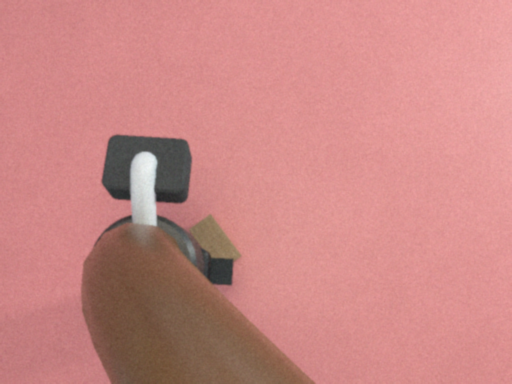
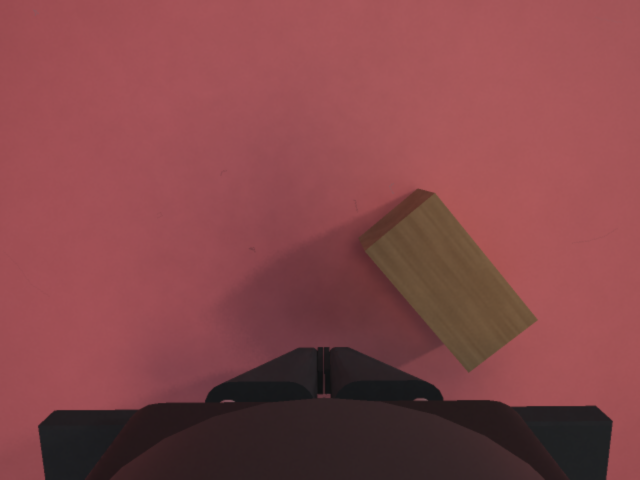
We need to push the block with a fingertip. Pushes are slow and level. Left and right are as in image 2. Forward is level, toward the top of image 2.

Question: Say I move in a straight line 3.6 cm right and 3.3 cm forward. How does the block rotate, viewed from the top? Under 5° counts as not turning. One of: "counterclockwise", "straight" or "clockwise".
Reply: clockwise
